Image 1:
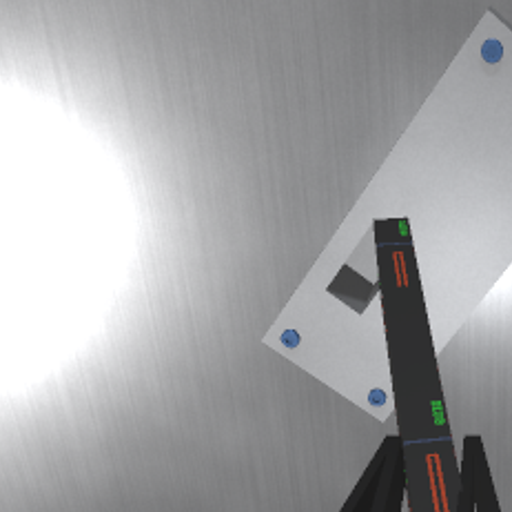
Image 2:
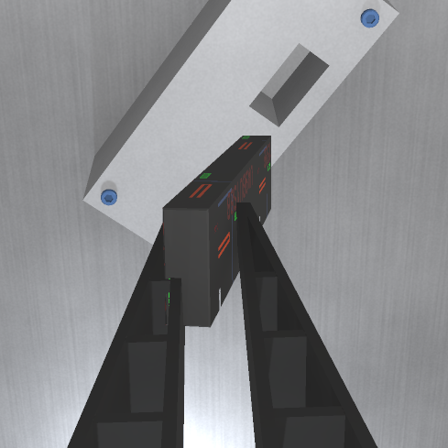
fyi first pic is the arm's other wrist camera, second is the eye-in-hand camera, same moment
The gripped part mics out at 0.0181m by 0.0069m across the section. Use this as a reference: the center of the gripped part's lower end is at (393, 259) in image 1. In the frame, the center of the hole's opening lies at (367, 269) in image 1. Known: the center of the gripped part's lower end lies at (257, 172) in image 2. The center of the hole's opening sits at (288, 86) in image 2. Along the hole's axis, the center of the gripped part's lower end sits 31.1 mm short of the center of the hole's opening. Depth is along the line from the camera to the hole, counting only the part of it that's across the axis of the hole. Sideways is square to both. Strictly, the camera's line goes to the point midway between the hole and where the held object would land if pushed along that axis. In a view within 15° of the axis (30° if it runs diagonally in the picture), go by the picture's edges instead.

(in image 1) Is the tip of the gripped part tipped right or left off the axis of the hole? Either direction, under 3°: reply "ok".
Left
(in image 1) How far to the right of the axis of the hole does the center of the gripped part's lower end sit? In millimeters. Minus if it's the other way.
4.3
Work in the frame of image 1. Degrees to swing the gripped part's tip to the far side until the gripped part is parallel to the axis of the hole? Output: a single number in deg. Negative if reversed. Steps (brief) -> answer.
Tip at (393, 259)
50 mm back along its center line: (420, 420)
If it were straight, that would be at (355, 354)
The difference has a component of 39.5 px to the far side
At about 5.77 px/mm, that's 39.5 / 5.77 = 6.8 mm
Its rear end leans asin(6.8 / 50) = 8° that way, so its tip points to the near side
So: 8
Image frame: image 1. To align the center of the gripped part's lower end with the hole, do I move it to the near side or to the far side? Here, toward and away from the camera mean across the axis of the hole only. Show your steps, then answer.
Image 1: tip at (393, 259), hole at (367, 269)
Image 2: tip at (257, 172), hole at (288, 86)
Let g be the gap along the axis, d the offset away from image 1's camera, and s the offset to the right in image 1
s ≈ 4.3 mm
In image 1 it looks -4.2 mm out along the axis: 0.33 g + 0.94 d - 0.03 s = -4.2
In image 2 it looks 17.5 mm out along the axis: 0.32 g - 0.68 d - 0.66 s = 17.5
Solving: g = 31.1 mm, d = -15.3 mm
So: Far side
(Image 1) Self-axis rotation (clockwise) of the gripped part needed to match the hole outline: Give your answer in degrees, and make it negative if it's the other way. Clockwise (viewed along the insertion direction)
39
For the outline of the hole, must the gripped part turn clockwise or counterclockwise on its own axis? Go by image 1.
Clockwise
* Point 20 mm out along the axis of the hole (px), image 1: (354, 296)
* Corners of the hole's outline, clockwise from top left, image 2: (299, 43), (329, 65), (278, 127), (248, 106)
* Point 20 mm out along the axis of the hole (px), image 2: (296, 110)
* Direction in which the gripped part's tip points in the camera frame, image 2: [0.20, -0.20, 0.96]
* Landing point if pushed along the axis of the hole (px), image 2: (249, 127)
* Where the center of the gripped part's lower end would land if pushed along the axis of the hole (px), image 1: (408, 220)
